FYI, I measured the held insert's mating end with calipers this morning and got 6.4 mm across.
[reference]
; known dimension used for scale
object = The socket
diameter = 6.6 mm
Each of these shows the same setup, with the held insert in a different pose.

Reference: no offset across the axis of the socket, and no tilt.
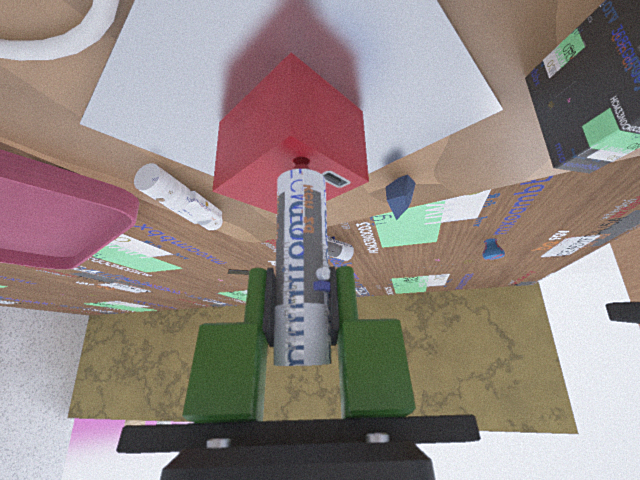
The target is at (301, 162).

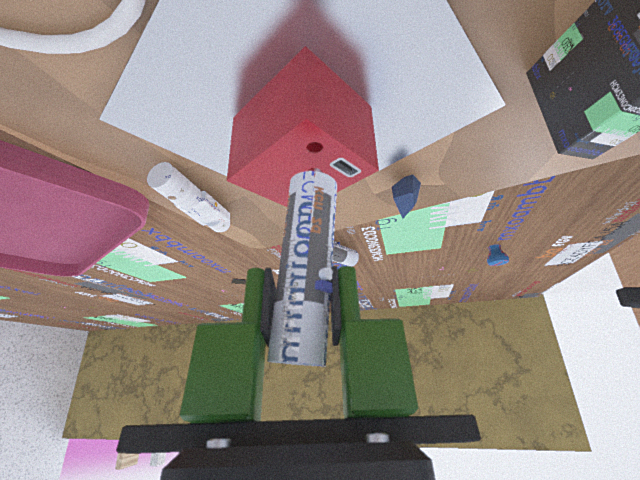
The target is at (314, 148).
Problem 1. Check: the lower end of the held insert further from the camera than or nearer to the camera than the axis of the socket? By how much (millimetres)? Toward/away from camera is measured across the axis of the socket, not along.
Further, 1.3 mm
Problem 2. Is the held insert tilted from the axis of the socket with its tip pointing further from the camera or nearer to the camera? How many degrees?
0°
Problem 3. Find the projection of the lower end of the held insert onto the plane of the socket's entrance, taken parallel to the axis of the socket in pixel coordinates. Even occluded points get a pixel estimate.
(314, 150)

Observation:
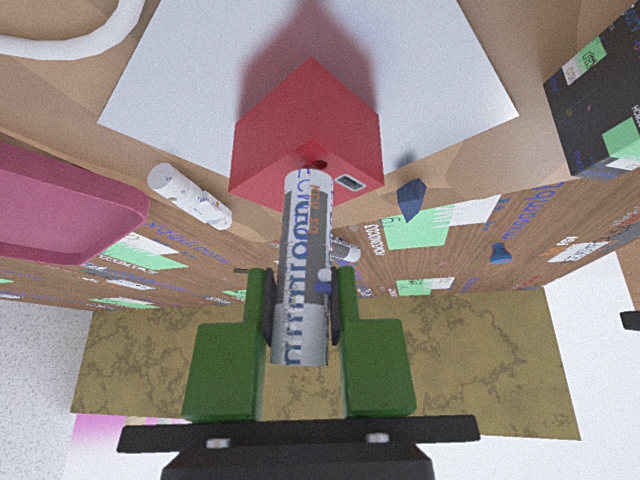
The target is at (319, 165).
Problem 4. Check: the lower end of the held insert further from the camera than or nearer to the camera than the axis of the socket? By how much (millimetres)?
Nearer, 0.8 mm
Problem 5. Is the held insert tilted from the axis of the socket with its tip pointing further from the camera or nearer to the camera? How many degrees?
0°
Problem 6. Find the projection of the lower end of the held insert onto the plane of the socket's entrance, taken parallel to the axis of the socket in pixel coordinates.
(309, 164)

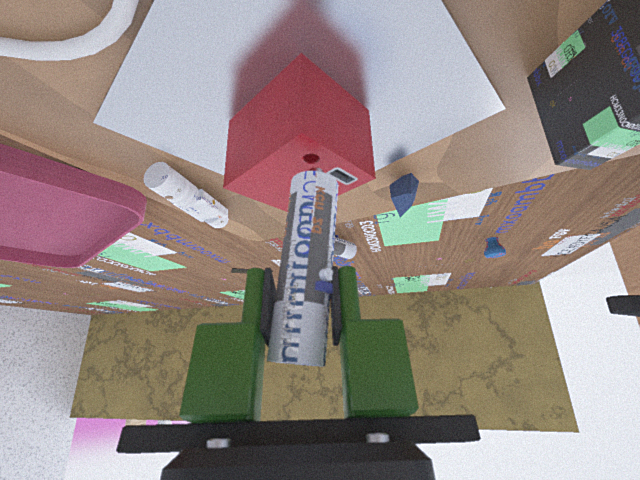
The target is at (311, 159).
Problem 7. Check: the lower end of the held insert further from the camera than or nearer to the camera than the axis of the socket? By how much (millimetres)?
Nearer, 0.8 mm
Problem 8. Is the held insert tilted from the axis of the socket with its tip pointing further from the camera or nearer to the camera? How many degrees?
Further, 3°
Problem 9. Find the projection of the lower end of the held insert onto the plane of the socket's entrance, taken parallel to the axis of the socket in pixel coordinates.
(315, 157)

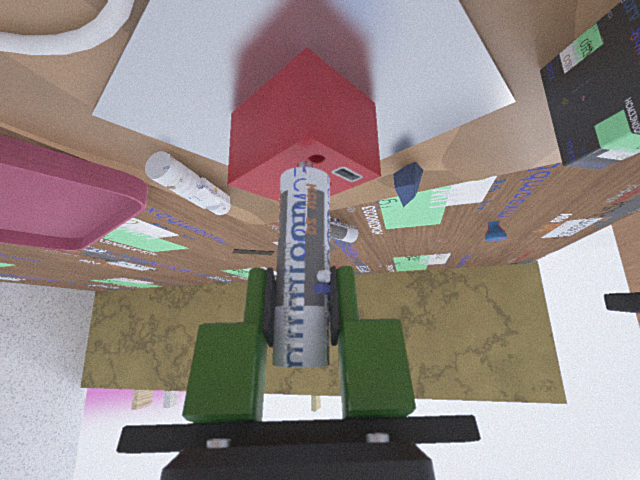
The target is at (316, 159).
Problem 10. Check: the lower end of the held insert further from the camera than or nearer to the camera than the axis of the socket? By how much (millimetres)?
Nearer, 4.8 mm
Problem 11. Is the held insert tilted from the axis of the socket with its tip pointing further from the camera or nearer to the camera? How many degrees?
Further, 1°
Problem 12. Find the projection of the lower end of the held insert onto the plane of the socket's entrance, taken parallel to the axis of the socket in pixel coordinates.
(305, 153)

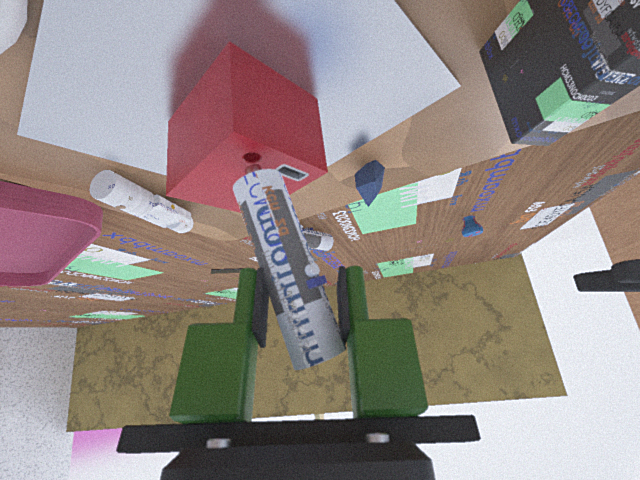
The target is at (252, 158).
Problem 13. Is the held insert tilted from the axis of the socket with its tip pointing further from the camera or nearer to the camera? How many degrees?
Nearer, 3°
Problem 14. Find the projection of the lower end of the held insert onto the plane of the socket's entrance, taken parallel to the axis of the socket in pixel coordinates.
(252, 158)

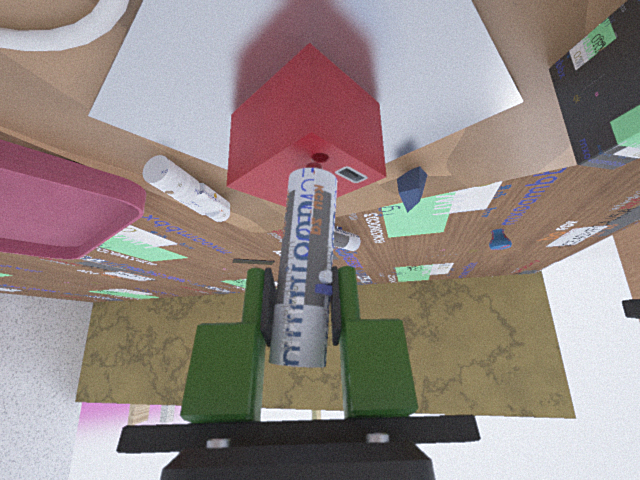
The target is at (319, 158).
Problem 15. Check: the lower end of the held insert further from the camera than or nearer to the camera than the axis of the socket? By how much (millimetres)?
Further, 1.2 mm
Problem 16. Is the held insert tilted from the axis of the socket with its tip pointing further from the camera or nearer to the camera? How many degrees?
0°
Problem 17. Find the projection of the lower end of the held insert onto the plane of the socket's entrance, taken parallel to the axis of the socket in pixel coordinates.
(314, 159)

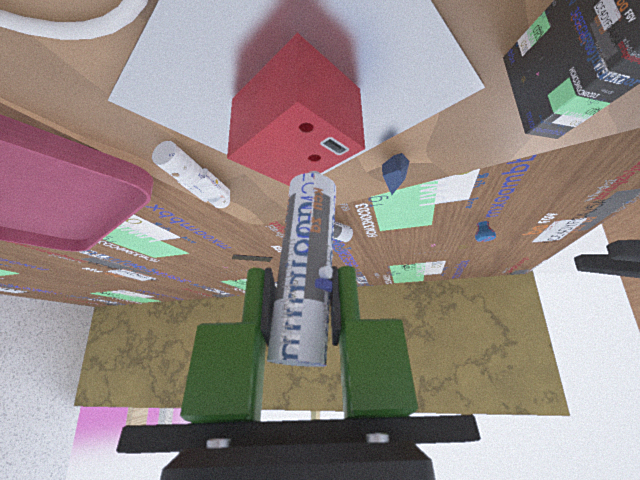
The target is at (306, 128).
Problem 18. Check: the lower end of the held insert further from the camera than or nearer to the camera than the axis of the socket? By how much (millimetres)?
Nearer, 6.3 mm
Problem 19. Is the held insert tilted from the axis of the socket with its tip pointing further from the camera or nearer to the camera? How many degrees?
Further, 6°
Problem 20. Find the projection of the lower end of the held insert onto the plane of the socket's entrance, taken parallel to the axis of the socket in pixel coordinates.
(312, 118)
